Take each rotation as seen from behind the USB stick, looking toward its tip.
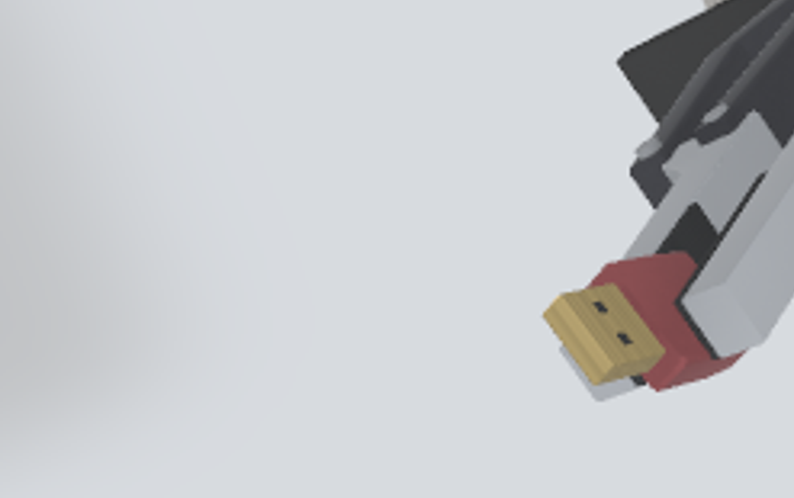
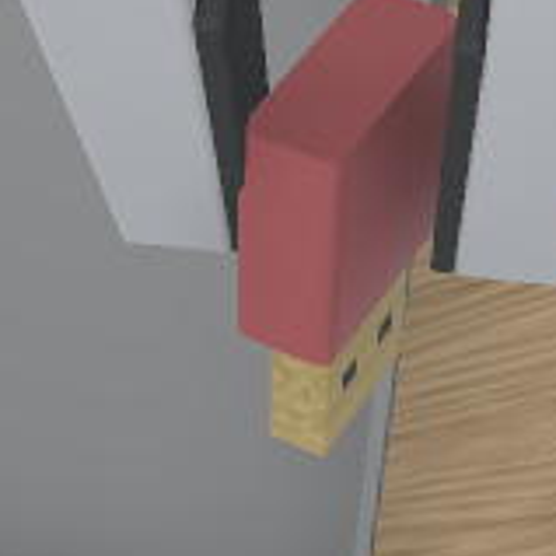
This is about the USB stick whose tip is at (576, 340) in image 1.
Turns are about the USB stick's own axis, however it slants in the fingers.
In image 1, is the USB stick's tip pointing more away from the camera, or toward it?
toward
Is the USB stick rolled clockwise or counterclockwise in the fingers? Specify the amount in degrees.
clockwise, 23°
